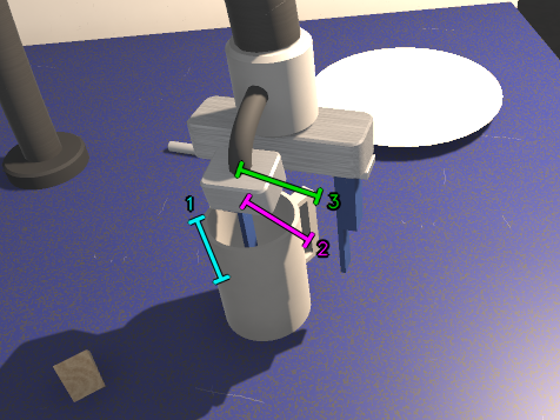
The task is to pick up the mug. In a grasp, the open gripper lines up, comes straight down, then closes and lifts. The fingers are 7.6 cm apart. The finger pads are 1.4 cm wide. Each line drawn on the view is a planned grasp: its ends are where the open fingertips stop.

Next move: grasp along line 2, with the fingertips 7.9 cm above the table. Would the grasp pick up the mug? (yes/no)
yes
